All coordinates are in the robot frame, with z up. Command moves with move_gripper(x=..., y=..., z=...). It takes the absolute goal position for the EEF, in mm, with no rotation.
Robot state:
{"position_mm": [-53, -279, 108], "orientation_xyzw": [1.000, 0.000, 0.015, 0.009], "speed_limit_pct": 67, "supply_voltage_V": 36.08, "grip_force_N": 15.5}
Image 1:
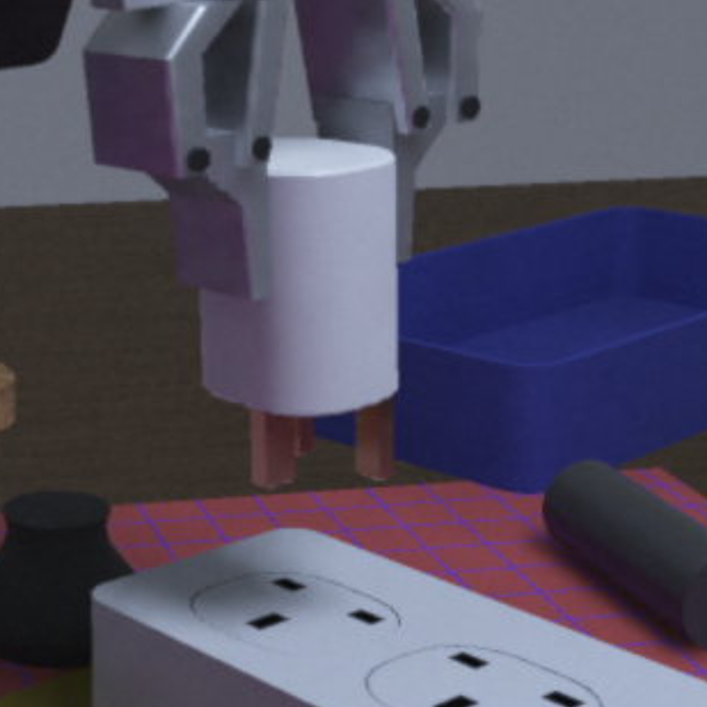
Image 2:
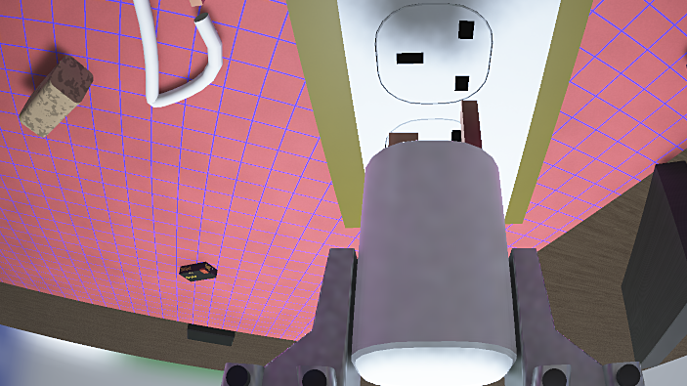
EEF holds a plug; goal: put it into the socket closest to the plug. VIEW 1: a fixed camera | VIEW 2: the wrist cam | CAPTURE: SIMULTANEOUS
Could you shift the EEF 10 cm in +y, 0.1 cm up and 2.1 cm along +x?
move_gripper(x=-32, y=-179, z=109)
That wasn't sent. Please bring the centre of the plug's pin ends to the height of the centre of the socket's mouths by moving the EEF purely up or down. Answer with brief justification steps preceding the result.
Now at [-53, -279, 108]
Move by [0, 0, -31]
x: -53 + 0 = -53
y: -279 + 0 = -279
z: 108 - 31 = 77
=> move_gripper(x=-53, y=-279, z=77)
